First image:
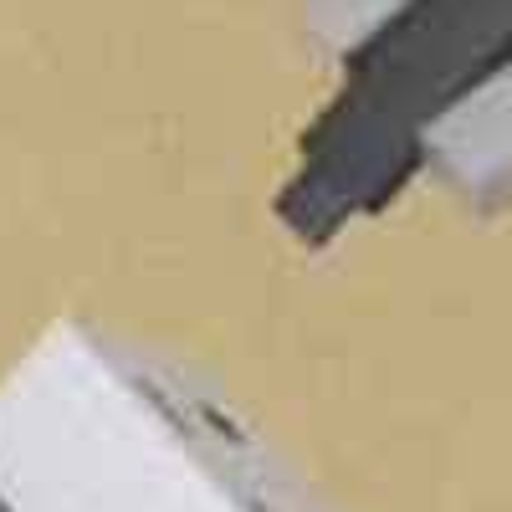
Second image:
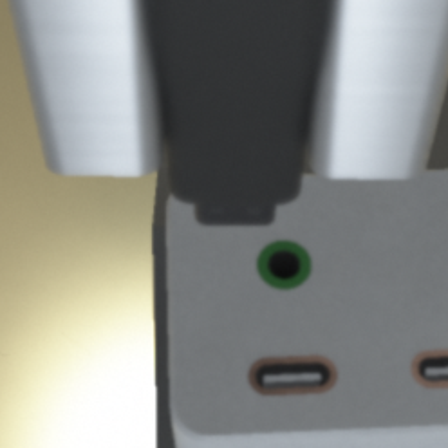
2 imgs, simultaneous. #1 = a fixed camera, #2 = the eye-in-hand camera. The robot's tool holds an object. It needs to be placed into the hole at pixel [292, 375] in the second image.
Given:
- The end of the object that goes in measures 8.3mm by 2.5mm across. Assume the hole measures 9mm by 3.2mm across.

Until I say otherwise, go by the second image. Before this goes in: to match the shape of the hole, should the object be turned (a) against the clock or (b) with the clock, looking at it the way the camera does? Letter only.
a
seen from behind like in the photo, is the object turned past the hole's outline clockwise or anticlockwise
clockwise
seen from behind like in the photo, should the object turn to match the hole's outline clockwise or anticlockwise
anticlockwise
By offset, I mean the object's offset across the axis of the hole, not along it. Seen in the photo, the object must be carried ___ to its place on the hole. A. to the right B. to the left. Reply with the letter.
A
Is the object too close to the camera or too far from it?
Too far
